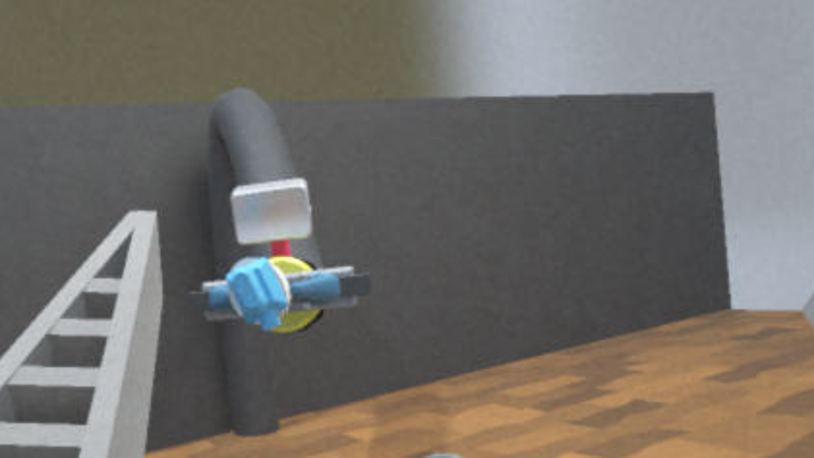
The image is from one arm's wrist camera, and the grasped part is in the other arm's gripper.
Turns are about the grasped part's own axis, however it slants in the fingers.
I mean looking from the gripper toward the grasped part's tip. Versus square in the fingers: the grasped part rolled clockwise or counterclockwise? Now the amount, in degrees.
clockwise, 19°
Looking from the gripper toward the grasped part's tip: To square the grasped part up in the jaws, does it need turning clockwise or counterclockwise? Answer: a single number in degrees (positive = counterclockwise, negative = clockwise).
19
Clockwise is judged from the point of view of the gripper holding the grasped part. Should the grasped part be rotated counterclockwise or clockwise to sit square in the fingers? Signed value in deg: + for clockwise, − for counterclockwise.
-19
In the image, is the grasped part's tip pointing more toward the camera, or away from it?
toward
